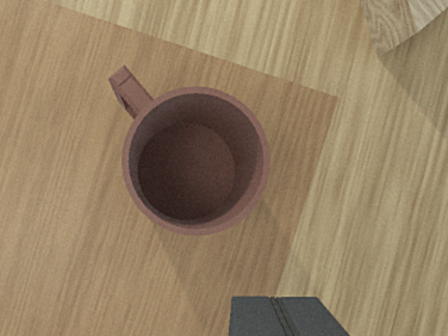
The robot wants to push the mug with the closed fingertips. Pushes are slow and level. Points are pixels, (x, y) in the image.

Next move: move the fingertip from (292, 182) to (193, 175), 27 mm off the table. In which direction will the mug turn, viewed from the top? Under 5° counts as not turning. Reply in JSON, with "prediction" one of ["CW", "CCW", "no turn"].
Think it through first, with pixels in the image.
In the image, it goes mostly left.
The center of mass is at (183, 161).
The push's line passes below the center of mass.
Pushing left, below the center of mass, turns it clockwise.
Answer: {"prediction": "CW"}
